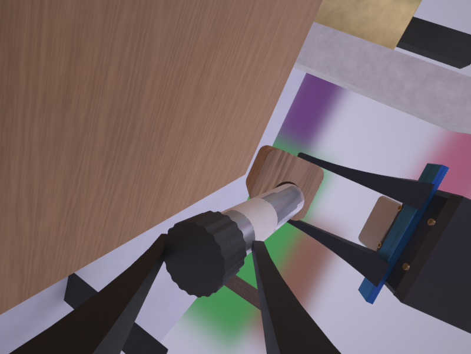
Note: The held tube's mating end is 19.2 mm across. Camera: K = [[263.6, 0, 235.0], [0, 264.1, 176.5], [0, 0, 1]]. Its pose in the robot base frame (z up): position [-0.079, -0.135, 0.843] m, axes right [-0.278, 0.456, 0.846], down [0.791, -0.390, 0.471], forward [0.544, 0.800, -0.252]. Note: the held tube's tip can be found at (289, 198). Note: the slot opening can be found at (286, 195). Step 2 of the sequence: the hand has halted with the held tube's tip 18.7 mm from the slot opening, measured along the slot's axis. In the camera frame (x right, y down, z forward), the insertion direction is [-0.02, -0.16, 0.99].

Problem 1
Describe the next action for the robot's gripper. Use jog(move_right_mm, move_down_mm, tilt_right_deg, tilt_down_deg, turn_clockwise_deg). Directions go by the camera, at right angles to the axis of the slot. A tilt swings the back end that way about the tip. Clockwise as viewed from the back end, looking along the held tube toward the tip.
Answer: jog(2.2, 2.3, 30, 2, 0)

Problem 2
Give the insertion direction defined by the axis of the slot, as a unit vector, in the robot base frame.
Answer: [0.41, 0.85, -0.34]

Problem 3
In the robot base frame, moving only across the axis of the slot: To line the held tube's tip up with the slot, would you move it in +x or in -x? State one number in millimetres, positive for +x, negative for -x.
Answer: 1.4

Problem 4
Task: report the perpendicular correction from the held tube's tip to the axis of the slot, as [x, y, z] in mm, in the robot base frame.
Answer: [1.4, 0.4, 2.8]
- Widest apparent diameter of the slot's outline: 28 px
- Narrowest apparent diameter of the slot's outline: 27 px
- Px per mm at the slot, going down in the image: 1.4
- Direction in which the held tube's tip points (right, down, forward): [0.48, -0.12, 0.87]
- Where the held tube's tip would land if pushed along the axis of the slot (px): (283, 192)
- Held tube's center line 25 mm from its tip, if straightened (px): (299, 210)
